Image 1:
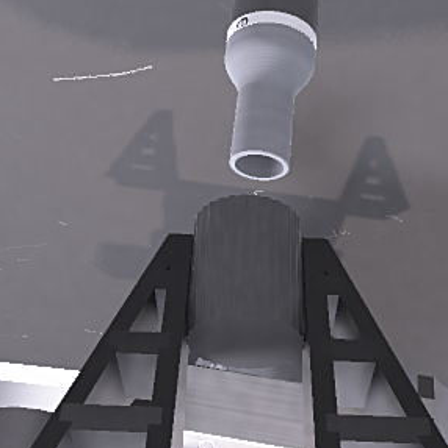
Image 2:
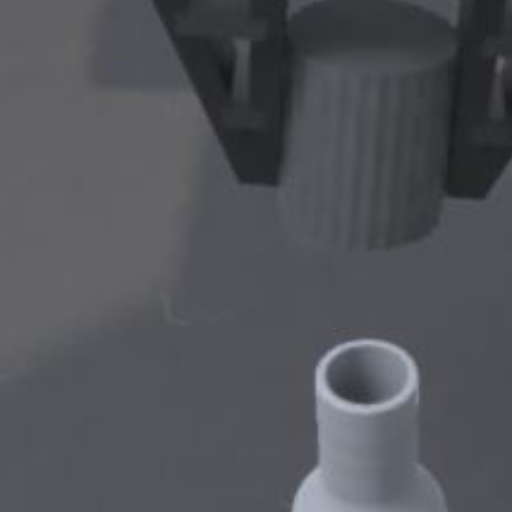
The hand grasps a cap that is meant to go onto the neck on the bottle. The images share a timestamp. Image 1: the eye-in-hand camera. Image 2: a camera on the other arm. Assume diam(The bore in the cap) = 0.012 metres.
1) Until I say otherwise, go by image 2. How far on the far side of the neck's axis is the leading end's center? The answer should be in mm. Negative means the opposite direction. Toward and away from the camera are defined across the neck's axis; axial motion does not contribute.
9
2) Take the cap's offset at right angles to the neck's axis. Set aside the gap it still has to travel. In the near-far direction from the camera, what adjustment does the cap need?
Move it nearer the camera.
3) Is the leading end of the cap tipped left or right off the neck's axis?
left
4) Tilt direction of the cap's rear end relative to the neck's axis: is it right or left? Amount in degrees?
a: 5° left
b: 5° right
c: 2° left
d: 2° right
b
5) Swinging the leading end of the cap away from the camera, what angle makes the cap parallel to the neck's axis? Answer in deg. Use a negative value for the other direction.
8
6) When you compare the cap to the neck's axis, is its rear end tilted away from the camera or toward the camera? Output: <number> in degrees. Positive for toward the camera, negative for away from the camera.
-8
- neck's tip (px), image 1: (259, 166)
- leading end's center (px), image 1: (247, 225)
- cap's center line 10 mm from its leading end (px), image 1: (246, 282)
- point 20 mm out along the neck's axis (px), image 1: (248, 274)
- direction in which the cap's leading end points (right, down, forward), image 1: [0.04, -0.68, 0.73]
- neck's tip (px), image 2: (366, 374)
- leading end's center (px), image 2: (360, 205)
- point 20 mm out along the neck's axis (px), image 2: (364, 229)
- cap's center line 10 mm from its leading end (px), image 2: (366, 119)
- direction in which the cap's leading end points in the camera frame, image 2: [-0.09, 0.81, 0.58]
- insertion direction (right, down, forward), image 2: [-0.02, 0.71, 0.70]
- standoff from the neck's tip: 15 mm
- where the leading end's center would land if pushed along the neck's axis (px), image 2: (362, 315)
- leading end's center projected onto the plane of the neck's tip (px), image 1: (256, 140)
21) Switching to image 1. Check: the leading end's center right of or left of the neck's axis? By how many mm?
1 mm left
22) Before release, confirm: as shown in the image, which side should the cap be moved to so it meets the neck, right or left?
Right
